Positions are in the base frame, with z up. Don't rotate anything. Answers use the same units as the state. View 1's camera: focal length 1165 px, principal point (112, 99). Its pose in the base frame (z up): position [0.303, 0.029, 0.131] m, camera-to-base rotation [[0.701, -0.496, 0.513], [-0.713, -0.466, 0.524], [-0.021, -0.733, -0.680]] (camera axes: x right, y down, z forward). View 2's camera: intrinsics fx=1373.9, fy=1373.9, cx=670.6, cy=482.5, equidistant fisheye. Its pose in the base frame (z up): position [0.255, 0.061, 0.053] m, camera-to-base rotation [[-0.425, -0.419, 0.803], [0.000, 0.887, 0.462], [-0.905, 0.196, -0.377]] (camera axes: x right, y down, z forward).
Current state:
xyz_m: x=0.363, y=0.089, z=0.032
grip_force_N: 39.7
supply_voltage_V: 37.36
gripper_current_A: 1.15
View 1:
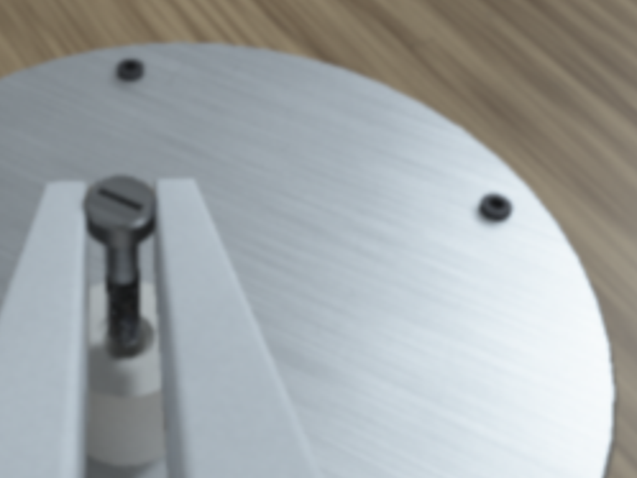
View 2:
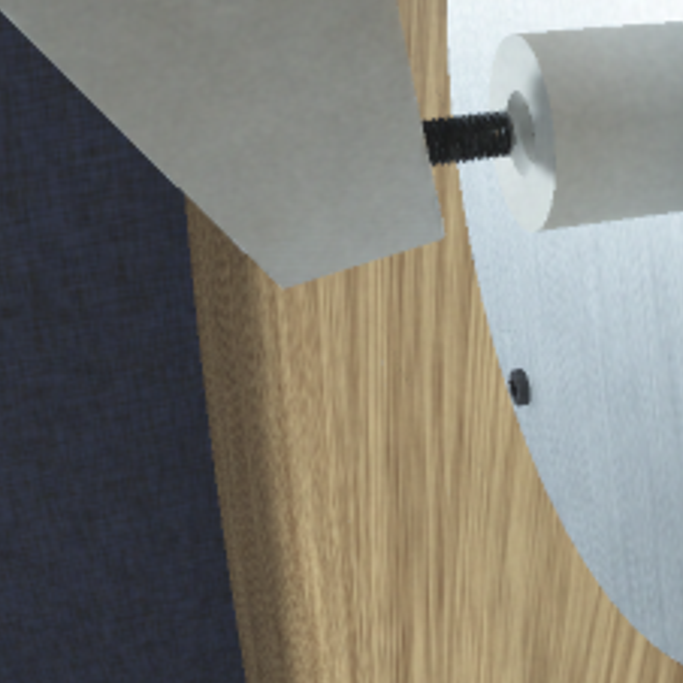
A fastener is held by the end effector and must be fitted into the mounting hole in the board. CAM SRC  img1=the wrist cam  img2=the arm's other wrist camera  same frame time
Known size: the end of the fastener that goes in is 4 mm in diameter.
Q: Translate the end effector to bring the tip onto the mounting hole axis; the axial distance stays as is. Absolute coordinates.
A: x=0.363, y=0.089, z=0.032

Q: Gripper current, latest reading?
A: 1.15 A
